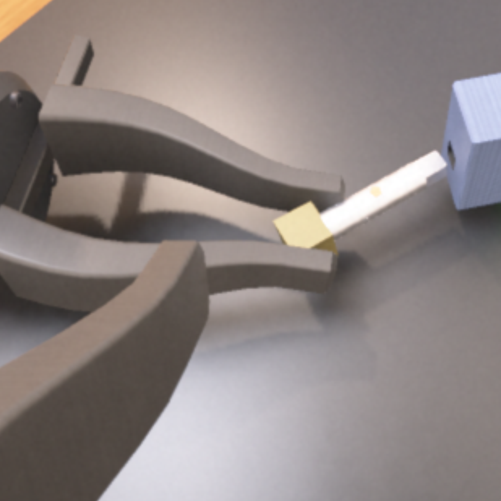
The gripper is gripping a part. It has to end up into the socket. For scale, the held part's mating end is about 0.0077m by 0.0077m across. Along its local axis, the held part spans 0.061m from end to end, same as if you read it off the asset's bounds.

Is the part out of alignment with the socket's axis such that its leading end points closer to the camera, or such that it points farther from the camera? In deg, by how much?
Farther, 9 degrees
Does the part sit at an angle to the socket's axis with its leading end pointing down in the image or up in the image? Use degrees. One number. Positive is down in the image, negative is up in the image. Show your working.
Leading end at (441, 163)
50 mm back along its center line: (317, 232)
If it were straight, that would be at (300, 190)
The difference has a component of 44.0 px down in the image
At about 2.93 px/mm, that's 44.0 / 2.93 = 15.0 mm
Its rear end leans asin(15.0 / 50) = 17° that way, so its leading end points up in the image
Answer: -17
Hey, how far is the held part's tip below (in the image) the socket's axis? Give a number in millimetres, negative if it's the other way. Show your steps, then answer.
Leading end at (441, 163), socket at (451, 155)
Gap along the axis ≈ 4.0 mm
Pushed straight in, it lands at (452, 161)
Its miss has a component of 5.8 px down in the image
Scale that way ≈ 2.86 px/mm
Offset = 5.8 / 2.86 = 2.0 mm
Answer: 2.0
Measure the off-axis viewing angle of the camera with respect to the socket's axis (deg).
77 degrees
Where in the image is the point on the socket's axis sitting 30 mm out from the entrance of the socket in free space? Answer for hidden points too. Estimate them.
(367, 171)
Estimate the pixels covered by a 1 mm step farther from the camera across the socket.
0.7
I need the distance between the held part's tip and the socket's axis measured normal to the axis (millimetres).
2.0 mm
